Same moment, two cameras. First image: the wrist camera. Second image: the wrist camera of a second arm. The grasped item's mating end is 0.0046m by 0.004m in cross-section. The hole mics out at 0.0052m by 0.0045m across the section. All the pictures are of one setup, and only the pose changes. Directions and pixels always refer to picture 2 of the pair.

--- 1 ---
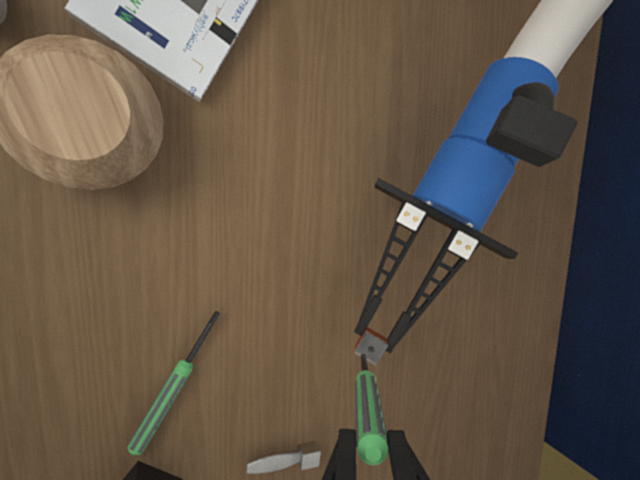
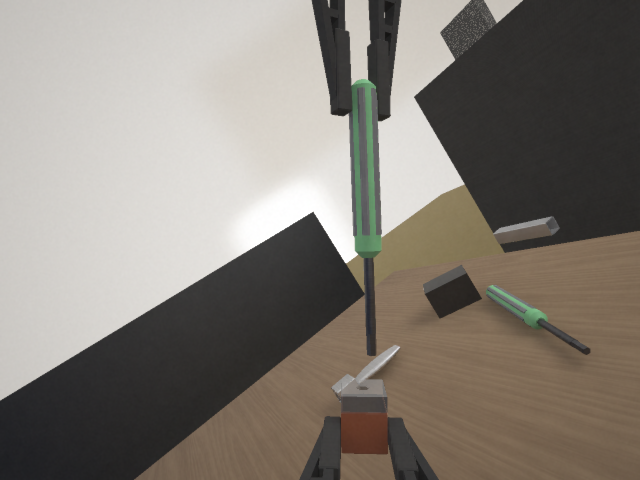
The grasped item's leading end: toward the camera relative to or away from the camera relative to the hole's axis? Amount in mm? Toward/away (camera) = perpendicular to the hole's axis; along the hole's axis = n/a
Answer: Away, 4.4 mm

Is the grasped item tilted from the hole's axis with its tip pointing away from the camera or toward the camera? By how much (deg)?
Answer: Away, 2°
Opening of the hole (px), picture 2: [362, 387]
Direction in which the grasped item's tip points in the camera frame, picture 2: [0.04, 1.00, 0.02]

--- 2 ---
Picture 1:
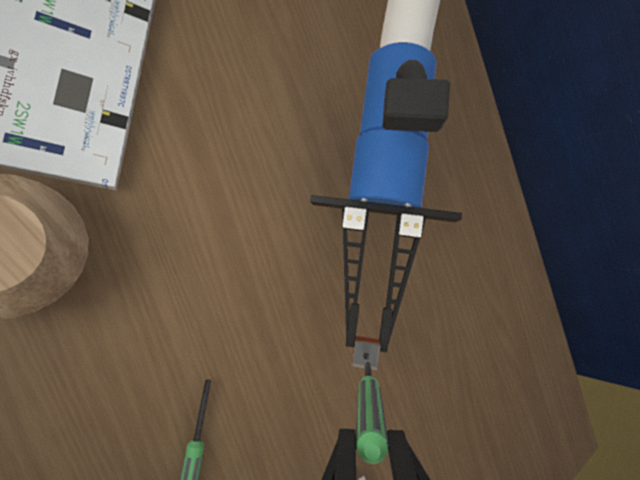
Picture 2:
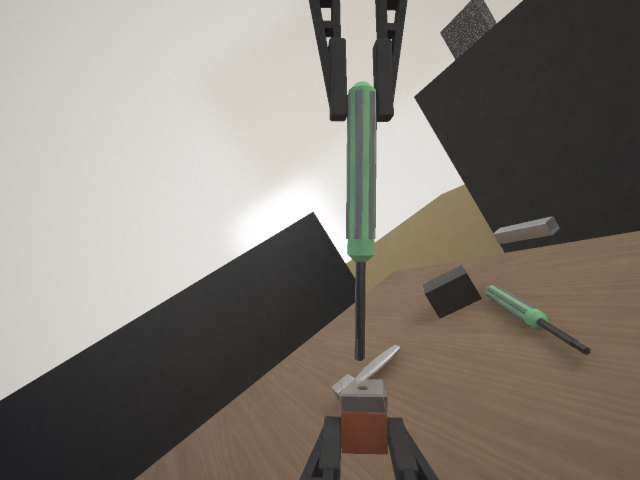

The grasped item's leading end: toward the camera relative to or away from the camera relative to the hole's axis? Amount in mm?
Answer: Away, 2.8 mm

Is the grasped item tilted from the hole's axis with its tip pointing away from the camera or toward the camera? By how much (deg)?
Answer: Away, 1°
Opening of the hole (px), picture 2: [362, 387]
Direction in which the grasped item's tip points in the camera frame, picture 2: [-0.01, 1.00, 0.02]

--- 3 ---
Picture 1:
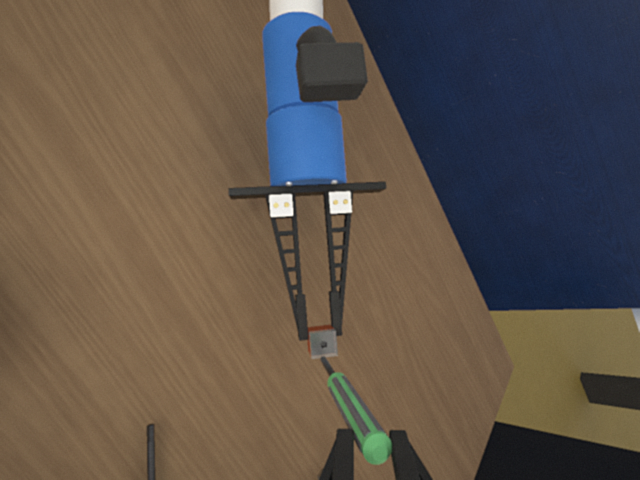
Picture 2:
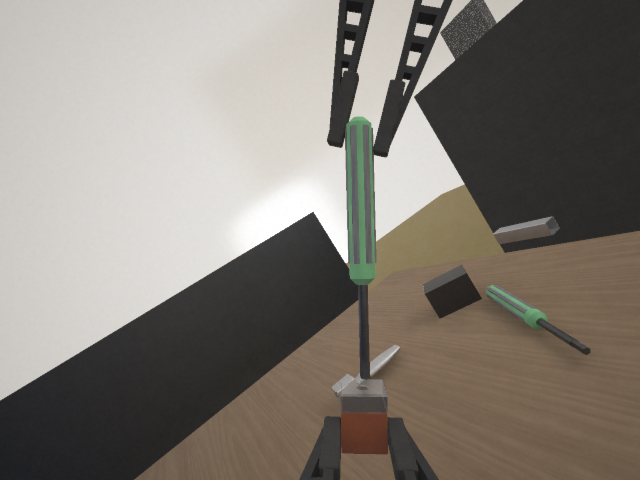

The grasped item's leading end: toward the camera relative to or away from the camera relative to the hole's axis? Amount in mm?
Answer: Away, 10.1 mm

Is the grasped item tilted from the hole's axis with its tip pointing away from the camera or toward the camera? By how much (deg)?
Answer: 0°
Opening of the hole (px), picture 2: [362, 387]
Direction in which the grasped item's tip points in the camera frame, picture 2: [0.02, 1.00, -0.01]

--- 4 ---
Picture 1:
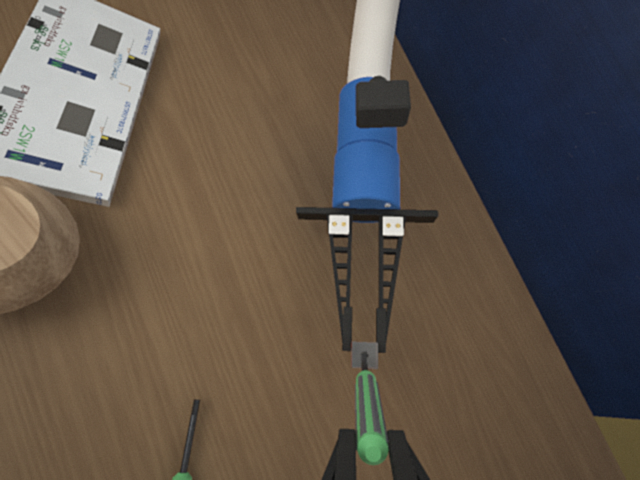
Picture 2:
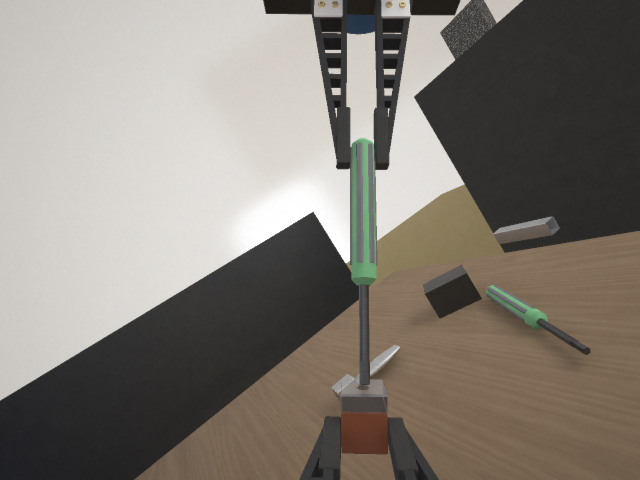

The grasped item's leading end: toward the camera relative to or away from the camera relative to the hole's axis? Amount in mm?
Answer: Away, 1.1 mm

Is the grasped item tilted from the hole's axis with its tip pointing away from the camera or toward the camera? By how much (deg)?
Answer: Toward, 16°
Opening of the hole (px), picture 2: [362, 387]
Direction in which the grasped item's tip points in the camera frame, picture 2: [-0.02, 0.96, -0.27]

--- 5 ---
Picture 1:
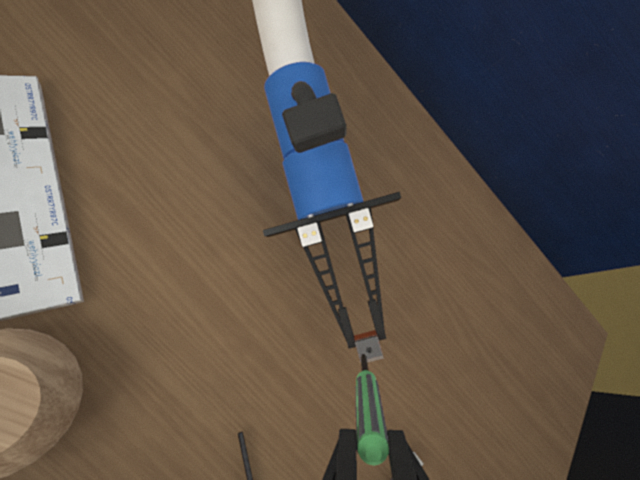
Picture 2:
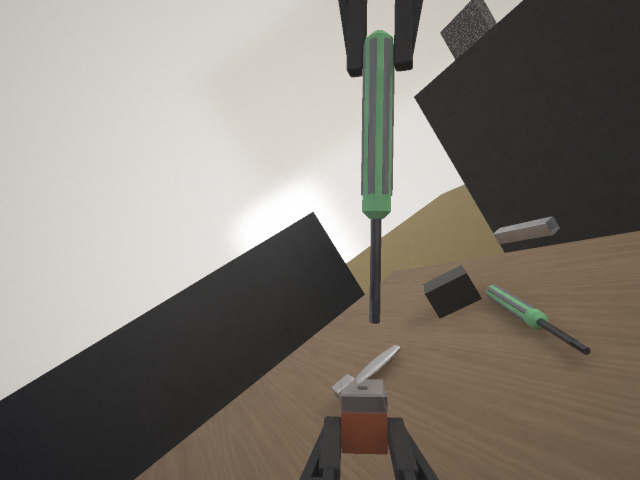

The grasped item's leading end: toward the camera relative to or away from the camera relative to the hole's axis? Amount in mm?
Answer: Toward, 5.2 mm

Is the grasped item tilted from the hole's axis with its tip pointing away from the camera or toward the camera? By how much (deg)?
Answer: 0°
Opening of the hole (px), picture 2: [362, 387]
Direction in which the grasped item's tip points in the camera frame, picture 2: [-0.02, 1.00, 0.00]

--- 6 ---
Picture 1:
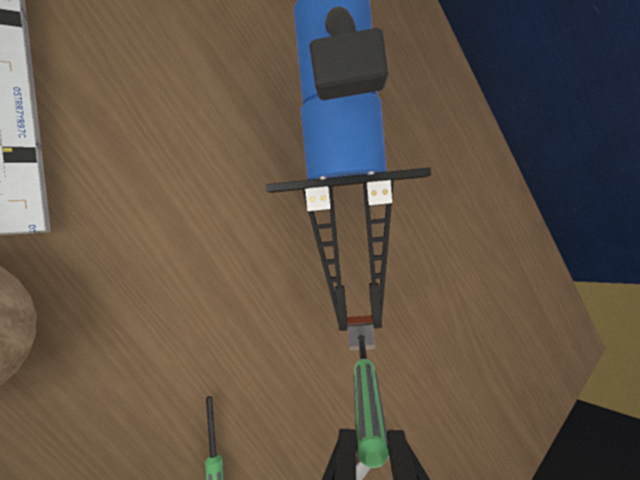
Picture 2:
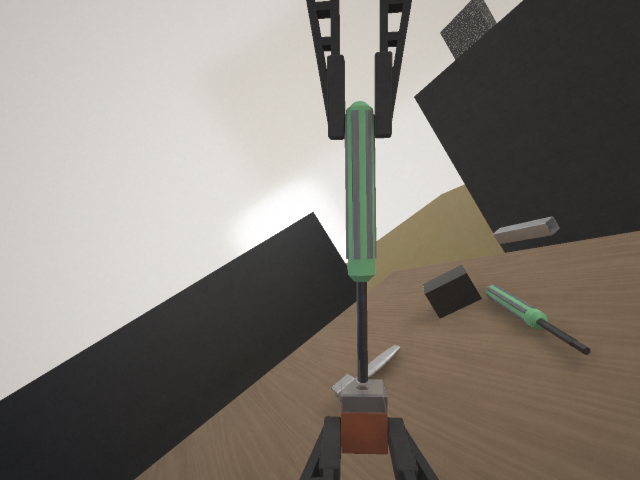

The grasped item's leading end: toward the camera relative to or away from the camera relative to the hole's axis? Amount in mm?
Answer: Toward, 0.2 mm

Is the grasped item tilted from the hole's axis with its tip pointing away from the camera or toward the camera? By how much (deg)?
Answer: 0°
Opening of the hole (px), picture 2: [362, 387]
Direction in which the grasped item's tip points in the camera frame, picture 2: [0.01, 1.00, 0.00]
